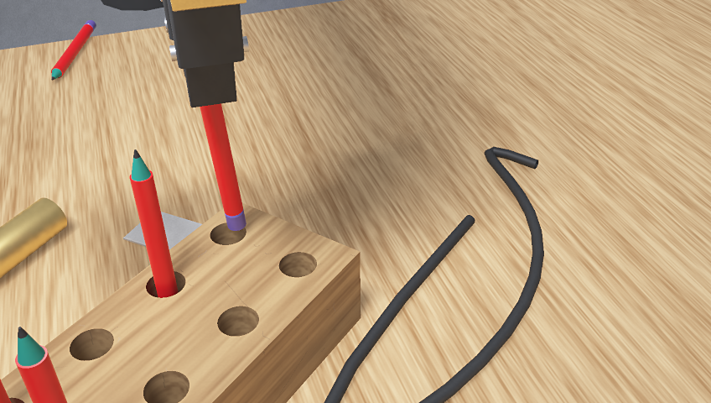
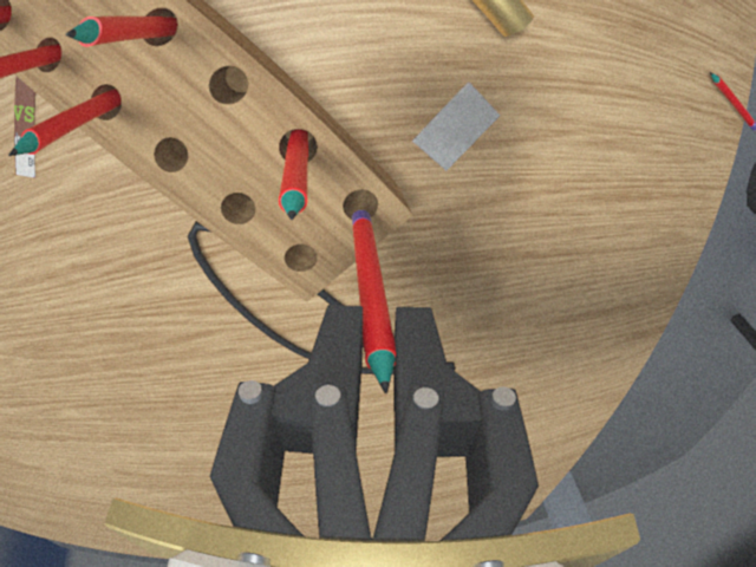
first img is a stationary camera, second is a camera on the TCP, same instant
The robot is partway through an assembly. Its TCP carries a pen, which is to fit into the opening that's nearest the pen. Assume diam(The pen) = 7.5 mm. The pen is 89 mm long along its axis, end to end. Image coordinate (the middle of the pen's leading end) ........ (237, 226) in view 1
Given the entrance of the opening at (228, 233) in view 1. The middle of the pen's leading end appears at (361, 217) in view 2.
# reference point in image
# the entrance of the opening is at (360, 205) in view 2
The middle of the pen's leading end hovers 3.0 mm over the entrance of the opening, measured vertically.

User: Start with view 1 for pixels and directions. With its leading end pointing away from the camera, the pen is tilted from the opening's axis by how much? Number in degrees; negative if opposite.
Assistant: 3.7
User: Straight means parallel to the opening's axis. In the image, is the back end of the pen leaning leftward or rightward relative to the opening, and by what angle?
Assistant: Leftward, 3.4°
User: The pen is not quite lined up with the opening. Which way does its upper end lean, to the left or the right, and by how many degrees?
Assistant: To the left, 3.4°
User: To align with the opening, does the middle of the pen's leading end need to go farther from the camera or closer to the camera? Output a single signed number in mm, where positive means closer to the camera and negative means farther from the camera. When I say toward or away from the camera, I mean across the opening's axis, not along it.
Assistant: 0.0
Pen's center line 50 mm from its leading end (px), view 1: (214, 123)
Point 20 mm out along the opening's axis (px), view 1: (222, 193)
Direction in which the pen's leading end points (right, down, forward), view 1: [0.06, 0.75, 0.66]
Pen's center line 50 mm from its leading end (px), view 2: (371, 288)
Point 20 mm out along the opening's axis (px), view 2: (367, 229)
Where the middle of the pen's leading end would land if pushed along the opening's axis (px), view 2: (360, 214)
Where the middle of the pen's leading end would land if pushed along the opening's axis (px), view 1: (238, 231)
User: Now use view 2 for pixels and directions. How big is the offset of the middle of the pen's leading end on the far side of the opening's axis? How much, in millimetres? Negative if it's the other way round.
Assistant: 3.8
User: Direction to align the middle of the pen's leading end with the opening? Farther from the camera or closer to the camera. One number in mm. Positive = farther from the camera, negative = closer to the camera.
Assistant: -3.8
